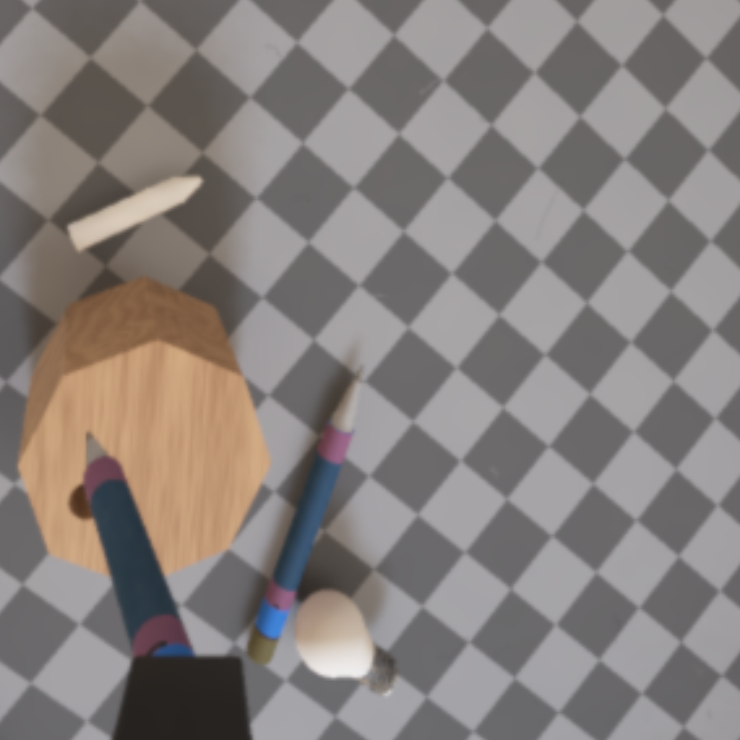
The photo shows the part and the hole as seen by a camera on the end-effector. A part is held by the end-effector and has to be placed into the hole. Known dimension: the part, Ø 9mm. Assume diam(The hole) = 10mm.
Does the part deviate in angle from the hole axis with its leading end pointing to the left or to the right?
Left

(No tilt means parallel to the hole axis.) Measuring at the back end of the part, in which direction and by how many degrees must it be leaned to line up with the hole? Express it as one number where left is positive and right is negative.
+9°

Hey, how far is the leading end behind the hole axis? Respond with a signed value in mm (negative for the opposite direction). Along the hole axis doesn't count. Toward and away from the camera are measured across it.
-22.3

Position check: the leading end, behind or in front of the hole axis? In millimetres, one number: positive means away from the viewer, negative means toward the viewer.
-22.3

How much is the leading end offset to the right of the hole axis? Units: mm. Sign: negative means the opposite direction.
0.2

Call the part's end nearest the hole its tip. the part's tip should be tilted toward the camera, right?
yes
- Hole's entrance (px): (88, 501)
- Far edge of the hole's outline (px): (88, 519)
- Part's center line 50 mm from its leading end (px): (128, 551)
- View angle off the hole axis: 32°
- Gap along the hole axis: 8.1 mm
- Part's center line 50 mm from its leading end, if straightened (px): (88, 570)
